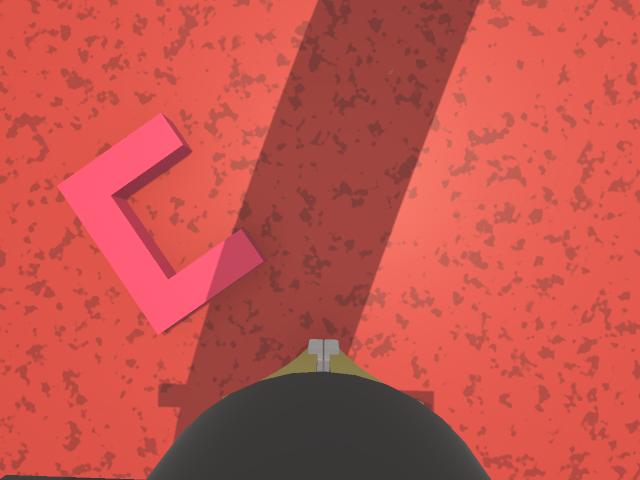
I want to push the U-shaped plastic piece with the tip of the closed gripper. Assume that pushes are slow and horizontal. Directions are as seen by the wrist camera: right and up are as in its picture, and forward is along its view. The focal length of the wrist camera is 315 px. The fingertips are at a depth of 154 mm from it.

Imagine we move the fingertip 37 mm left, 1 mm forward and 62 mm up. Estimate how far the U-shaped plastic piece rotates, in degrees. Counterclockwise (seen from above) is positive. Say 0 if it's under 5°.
20

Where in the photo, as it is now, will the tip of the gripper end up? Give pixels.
(247, 229)

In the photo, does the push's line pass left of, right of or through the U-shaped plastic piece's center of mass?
Right of it
